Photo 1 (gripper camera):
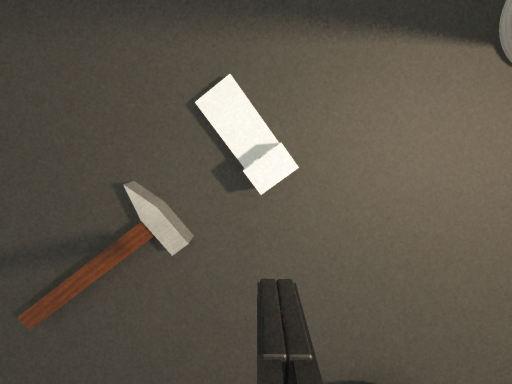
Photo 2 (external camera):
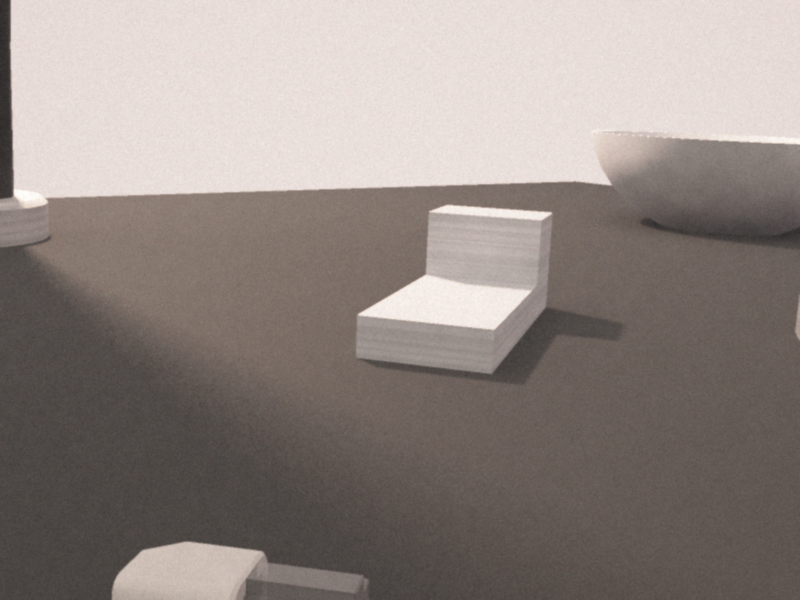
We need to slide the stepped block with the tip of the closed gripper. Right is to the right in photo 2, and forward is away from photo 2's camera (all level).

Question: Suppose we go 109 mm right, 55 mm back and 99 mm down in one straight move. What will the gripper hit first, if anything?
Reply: Nothing
